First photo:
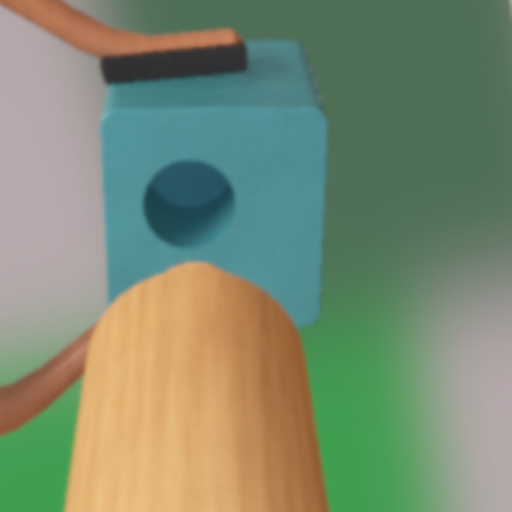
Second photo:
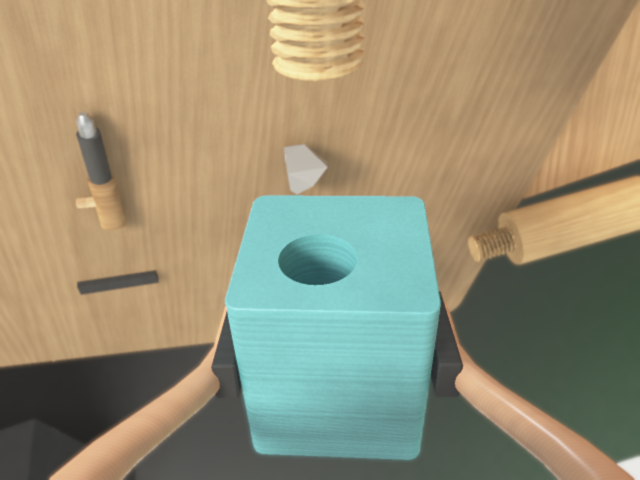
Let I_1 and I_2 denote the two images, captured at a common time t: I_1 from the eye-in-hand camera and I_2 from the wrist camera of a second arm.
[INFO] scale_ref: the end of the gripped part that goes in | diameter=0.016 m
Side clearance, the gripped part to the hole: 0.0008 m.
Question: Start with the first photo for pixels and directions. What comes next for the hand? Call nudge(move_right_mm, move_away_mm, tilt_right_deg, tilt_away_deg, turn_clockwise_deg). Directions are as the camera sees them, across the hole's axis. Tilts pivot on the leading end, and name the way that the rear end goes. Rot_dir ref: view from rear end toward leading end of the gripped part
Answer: nudge(-1.0, -1.6, 0, 0, 0)
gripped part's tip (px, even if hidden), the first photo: (195, 306)
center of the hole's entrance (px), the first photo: (189, 205)
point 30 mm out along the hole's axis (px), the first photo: (189, 266)
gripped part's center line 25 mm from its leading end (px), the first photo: (195, 377)
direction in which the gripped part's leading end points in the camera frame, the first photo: [0.01, -0.51, 0.86]
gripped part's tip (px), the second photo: (318, 65)
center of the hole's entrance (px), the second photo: (317, 258)
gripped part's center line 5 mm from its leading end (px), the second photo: (317, 35)
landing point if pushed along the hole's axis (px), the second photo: (325, 255)
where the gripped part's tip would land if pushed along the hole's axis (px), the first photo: (194, 213)
